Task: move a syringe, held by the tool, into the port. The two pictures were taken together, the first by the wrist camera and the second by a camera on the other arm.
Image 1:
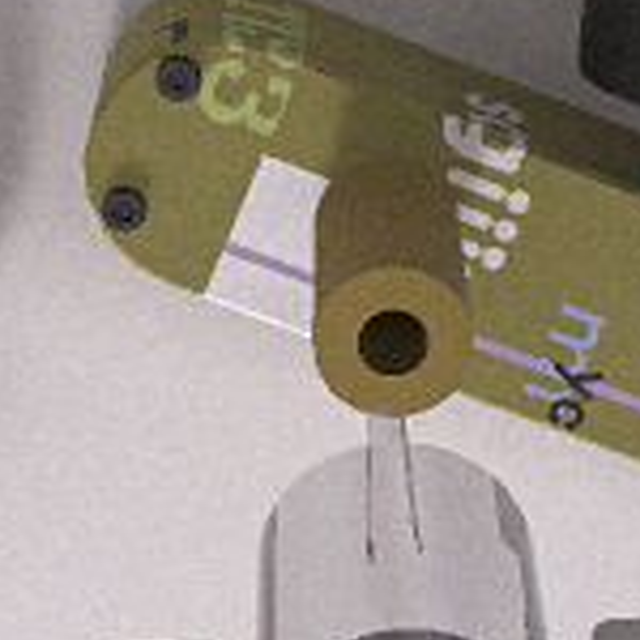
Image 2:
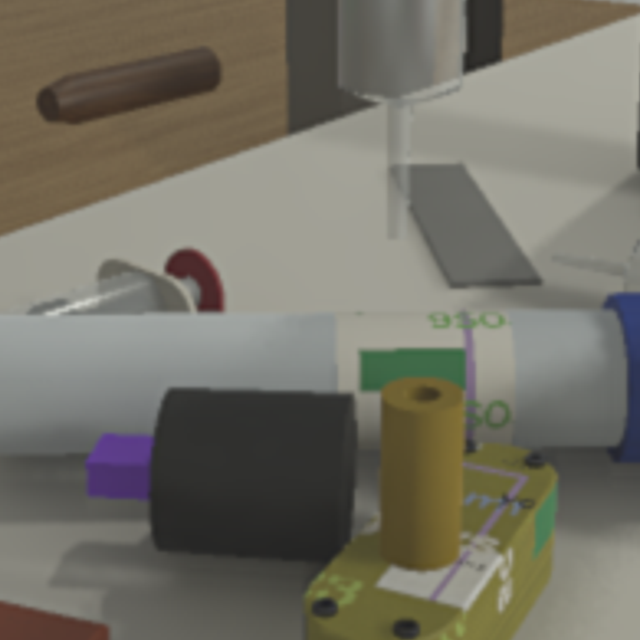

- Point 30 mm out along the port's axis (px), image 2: [427, 207]
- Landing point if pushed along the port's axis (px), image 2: [394, 396]
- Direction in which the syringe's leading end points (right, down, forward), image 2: [-0.01, 0.96, 0.28]
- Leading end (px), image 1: [385, 423]
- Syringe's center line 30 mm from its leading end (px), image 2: [400, 37]
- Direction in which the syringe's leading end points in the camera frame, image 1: [-0.03, -0.30, 0.95]

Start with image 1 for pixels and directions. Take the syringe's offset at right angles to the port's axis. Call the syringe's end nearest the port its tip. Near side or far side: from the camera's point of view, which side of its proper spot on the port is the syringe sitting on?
Near side

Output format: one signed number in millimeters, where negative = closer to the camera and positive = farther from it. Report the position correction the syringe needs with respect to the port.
4.4
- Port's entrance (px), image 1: [393, 343]
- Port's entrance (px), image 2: [422, 393]

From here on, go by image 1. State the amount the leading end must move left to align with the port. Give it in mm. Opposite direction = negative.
-0.9

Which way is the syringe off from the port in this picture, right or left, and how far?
Left, 0.9 mm
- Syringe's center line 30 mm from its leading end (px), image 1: [399, 620]
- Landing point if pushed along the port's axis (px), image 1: [379, 292]
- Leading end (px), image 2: [396, 237]
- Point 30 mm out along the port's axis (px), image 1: [402, 505]

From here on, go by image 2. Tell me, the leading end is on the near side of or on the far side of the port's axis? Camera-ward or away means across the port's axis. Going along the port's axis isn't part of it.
Near side

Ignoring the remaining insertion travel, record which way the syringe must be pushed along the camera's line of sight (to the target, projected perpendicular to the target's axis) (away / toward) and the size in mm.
Away, 1.1 mm
